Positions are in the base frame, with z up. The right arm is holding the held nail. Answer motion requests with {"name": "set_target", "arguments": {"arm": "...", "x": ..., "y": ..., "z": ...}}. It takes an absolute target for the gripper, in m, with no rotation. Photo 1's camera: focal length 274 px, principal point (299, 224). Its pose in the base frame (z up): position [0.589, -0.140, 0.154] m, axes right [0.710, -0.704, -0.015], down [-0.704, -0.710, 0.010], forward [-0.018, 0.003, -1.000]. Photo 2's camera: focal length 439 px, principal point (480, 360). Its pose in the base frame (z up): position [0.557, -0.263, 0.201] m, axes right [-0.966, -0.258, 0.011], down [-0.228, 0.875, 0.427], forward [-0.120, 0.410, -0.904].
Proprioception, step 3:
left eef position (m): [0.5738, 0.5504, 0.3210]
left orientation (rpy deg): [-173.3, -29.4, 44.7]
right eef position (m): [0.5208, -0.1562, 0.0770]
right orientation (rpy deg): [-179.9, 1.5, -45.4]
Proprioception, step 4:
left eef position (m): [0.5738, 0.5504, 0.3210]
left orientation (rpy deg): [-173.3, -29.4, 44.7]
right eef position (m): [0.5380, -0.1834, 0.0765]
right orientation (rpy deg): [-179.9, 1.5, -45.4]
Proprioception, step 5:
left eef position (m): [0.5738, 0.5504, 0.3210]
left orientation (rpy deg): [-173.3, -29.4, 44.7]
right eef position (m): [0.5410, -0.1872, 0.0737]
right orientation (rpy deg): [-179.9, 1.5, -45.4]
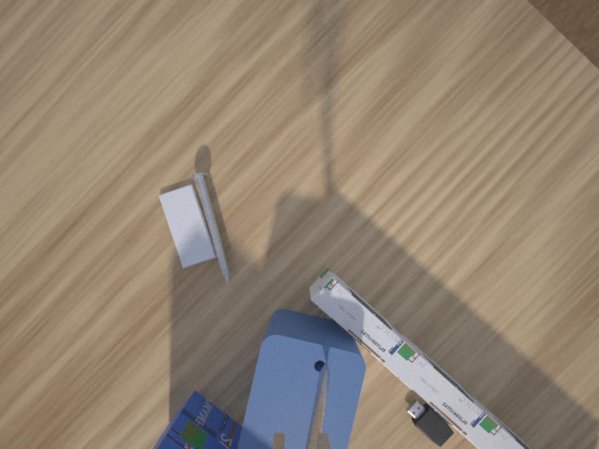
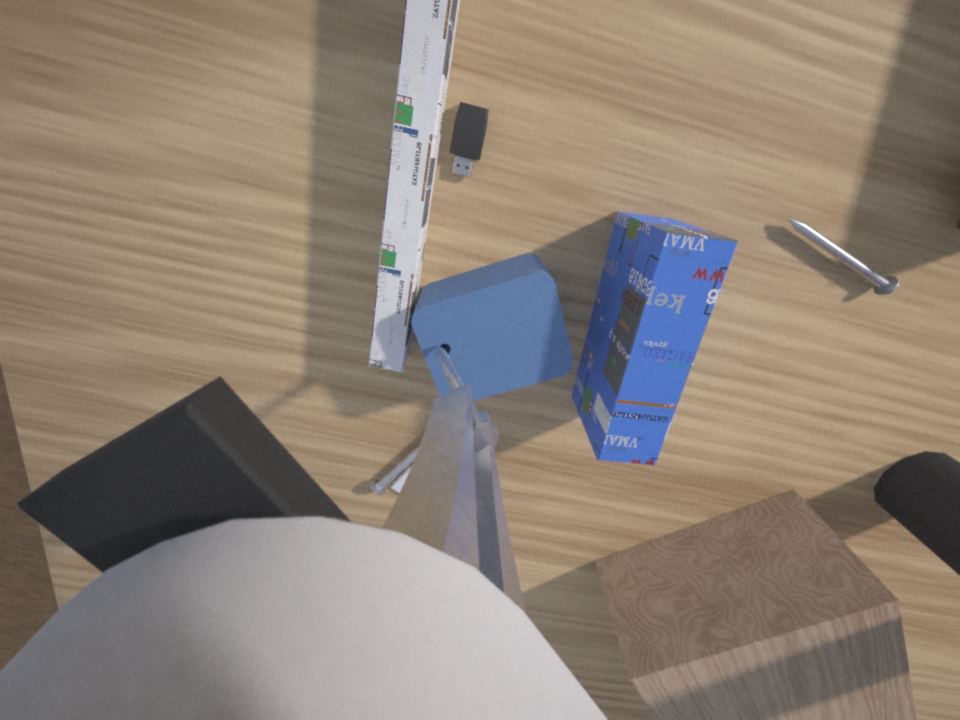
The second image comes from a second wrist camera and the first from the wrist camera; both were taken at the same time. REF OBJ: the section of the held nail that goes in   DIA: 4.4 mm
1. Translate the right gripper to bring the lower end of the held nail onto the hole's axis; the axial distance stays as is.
{"name": "set_target", "arguments": {"arm": "right", "x": 0.5376, "y": -0.1865, "z": 0.0737}}
